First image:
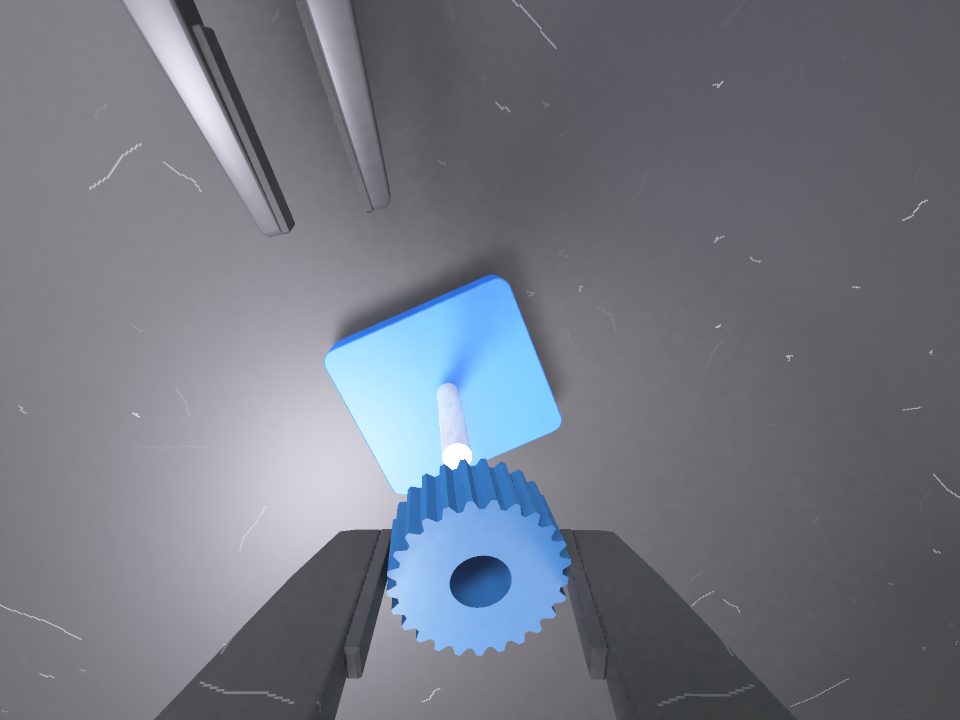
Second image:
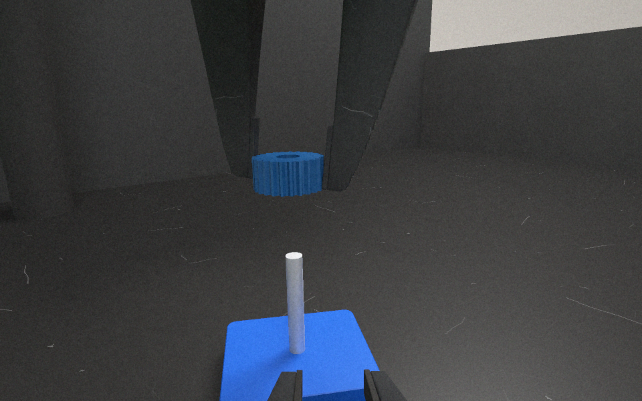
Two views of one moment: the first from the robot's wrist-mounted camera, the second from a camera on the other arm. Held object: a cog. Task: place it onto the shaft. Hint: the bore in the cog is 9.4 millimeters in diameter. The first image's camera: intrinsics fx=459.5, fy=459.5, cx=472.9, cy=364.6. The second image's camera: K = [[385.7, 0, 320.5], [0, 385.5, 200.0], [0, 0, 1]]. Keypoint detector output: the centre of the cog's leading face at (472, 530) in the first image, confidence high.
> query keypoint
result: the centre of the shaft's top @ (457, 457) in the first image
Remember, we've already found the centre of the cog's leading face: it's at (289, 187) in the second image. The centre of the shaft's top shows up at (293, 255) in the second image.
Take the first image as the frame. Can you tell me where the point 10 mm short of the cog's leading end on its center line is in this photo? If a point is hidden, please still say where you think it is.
(478, 569)

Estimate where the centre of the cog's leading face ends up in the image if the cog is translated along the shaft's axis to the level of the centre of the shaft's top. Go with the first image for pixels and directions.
(459, 453)

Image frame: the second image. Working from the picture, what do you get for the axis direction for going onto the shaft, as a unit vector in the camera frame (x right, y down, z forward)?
[0.02, 0.97, 0.26]

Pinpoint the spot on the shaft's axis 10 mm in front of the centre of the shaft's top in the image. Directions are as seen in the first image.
(460, 478)

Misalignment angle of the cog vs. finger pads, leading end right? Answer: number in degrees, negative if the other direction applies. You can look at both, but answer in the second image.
+7

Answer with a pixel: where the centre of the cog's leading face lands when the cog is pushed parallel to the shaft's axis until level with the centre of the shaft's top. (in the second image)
(291, 256)

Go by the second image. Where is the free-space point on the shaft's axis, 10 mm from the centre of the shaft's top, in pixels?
(293, 233)

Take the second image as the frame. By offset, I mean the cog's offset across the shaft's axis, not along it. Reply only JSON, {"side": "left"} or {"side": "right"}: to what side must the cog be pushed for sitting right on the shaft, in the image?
{"side": "right"}

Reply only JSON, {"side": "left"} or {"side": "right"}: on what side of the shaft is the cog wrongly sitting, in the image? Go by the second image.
{"side": "left"}

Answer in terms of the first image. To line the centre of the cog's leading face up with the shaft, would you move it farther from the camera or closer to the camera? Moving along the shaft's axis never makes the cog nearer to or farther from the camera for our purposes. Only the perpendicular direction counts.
Farther
